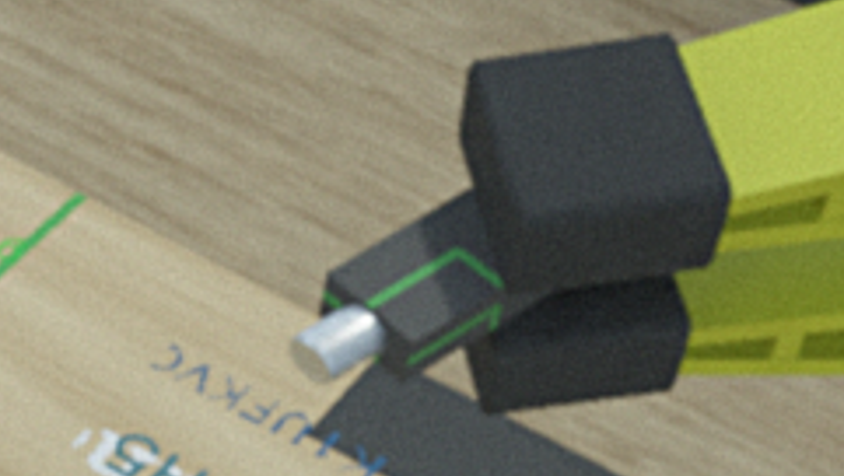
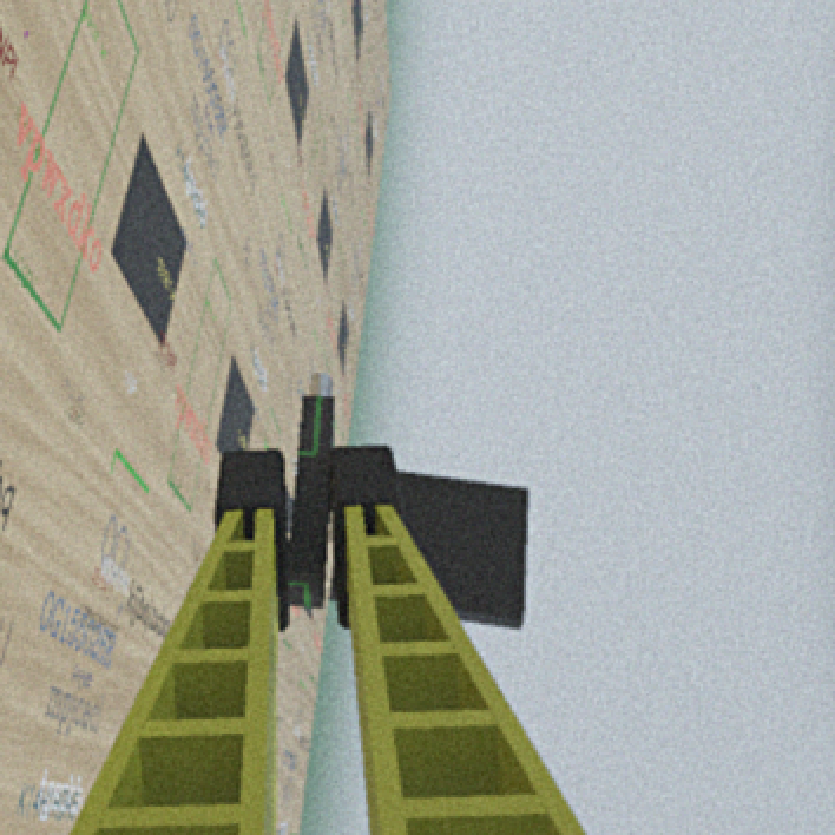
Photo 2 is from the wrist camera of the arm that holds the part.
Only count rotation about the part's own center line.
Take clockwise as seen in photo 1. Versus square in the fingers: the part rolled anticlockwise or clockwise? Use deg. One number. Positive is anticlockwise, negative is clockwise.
0
